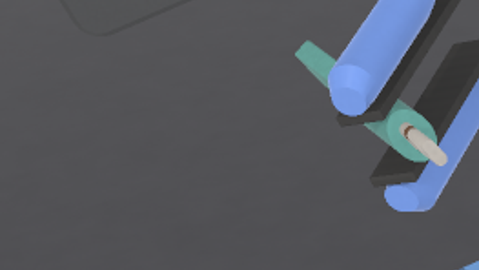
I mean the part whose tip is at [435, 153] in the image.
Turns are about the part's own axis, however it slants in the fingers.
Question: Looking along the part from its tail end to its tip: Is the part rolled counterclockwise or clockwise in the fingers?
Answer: clockwise
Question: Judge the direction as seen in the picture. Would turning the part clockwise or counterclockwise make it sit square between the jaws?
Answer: clockwise
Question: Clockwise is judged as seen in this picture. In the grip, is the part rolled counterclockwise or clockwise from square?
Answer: counterclockwise
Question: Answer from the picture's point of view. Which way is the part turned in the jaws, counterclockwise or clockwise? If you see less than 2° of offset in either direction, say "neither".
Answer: counterclockwise
